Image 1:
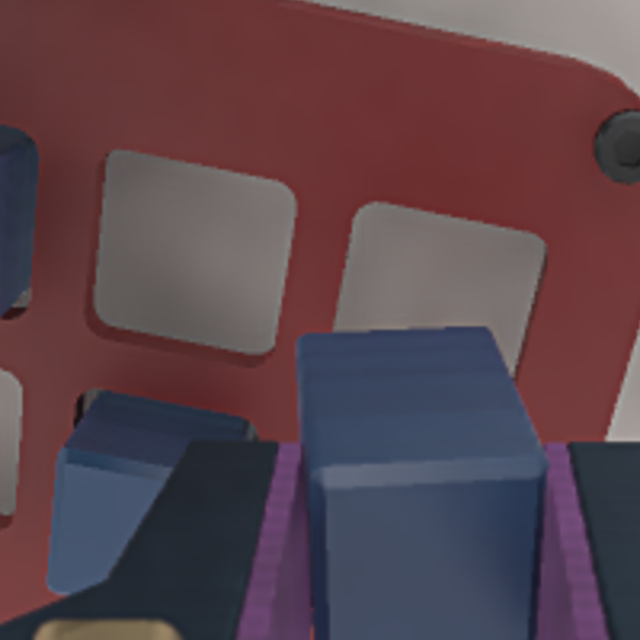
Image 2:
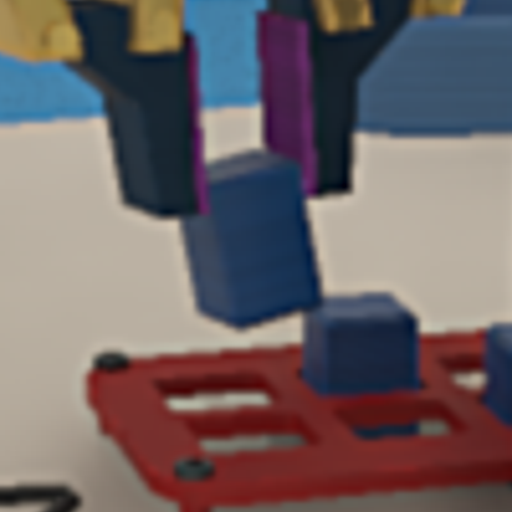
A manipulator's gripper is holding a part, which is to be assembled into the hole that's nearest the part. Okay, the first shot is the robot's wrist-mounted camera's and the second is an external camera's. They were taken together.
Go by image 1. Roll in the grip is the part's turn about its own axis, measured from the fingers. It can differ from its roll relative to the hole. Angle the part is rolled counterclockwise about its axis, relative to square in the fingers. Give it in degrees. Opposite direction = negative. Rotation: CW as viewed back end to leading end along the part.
-1
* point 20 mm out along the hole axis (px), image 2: x=249, y=298
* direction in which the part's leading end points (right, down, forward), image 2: [0.16, 0.90, 0.41]
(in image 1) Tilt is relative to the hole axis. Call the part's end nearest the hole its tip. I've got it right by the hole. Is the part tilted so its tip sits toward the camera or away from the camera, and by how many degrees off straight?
Tip toward the camera, 4°
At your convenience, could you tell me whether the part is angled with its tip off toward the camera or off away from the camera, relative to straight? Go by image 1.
Toward
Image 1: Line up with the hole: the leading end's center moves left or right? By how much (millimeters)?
3.0 mm right
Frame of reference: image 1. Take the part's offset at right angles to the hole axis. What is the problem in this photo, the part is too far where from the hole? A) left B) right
A
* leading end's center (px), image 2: x=262, y=313
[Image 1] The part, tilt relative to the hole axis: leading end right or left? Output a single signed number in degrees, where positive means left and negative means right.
8
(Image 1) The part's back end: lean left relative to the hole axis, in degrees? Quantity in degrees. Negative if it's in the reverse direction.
-8
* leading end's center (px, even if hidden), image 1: x=393, y=412
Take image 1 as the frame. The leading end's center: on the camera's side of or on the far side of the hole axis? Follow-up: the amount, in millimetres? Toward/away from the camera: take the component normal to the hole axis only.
2.8 mm to the far side
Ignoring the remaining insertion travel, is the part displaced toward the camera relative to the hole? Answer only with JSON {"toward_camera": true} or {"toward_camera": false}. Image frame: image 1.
{"toward_camera": false}
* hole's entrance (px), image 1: x=435, y=312
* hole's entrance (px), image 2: x=252, y=432
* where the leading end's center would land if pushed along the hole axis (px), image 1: x=400, y=339
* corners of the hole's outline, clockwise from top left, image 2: x=181, y=420, x=296, y=410, x=325, y=444, x=208, y=454
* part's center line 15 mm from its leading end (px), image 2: x=242, y=212
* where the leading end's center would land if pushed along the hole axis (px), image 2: x=264, y=424
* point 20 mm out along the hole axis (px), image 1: x=433, y=397
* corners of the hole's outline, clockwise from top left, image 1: x=357, y=197, x=554, y=237, x=507, y=419, x=322, y=382
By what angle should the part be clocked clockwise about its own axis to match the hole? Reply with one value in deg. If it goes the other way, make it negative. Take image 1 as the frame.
11
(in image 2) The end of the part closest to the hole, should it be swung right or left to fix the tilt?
It should be swung left.
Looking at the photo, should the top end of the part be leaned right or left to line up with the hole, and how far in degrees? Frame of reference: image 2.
Right, 9°
